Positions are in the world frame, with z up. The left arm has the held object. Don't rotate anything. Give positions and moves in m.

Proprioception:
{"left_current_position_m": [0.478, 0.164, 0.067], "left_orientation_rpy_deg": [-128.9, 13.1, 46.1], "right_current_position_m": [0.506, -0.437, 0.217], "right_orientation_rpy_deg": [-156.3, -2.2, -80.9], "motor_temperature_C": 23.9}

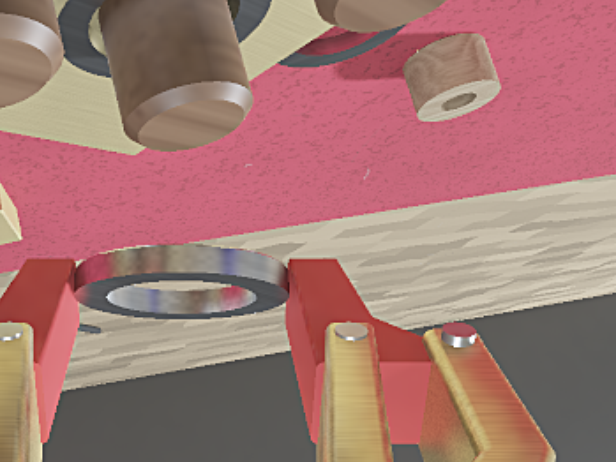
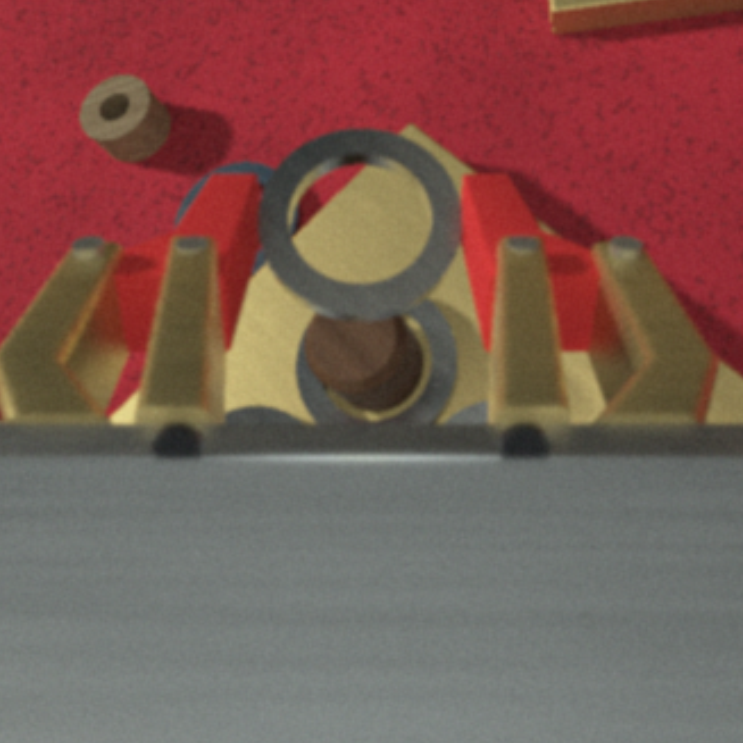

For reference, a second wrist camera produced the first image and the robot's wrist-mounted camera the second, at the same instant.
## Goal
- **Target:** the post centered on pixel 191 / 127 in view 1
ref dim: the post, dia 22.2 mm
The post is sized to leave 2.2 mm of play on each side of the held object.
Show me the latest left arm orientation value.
[-128.9, 13.1, 46.1]
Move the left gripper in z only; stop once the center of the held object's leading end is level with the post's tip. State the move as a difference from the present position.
[0.000, 0.000, -0.020]
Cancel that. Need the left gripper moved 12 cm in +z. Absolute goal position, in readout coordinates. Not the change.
[0.478, 0.164, 0.187]
